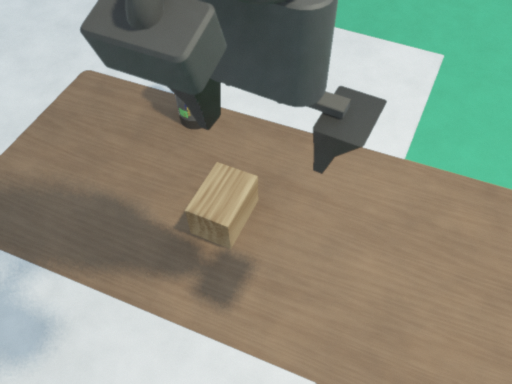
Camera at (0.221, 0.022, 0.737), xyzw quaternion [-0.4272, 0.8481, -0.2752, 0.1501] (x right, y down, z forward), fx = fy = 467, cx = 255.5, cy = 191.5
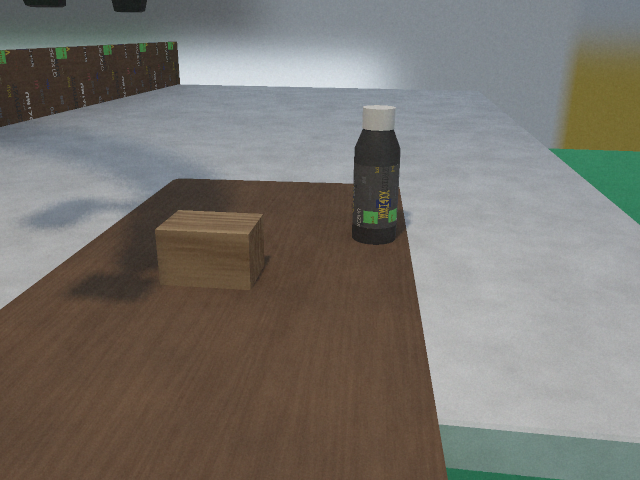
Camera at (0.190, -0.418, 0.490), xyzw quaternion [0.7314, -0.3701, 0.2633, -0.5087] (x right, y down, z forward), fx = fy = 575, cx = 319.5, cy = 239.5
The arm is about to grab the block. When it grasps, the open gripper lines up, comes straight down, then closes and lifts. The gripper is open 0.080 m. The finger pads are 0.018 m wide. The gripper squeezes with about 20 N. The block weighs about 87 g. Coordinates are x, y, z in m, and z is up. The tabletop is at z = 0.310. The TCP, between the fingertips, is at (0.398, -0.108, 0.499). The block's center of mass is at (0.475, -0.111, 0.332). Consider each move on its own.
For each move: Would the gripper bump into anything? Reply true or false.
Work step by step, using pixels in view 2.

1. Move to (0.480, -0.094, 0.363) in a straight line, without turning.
Path of the gripper's tip: (93, 9) to (198, 204)
Height above the table: 0.189 m to 0.053 m
Nothing is in the way.
Answer: false

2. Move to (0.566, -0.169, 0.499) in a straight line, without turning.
Path of the gripper's tip: (93, 9) to (346, 16)
Height above the table: 0.189 m to 0.189 m
Nothing is in the way.
Answer: false

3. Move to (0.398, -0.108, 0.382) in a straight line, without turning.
Path of the gripper's tip: (93, 9) to (116, 208)
Height above the table: 0.189 m to 0.072 m
Nothing is in the way.
Answer: false
